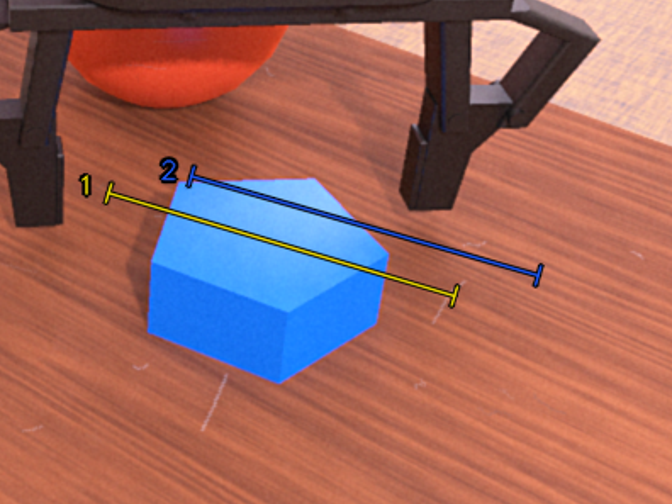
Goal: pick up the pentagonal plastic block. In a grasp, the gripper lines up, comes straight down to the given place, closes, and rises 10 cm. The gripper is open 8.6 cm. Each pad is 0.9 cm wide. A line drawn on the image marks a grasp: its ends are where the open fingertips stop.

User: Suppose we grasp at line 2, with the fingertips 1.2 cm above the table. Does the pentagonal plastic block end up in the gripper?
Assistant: No
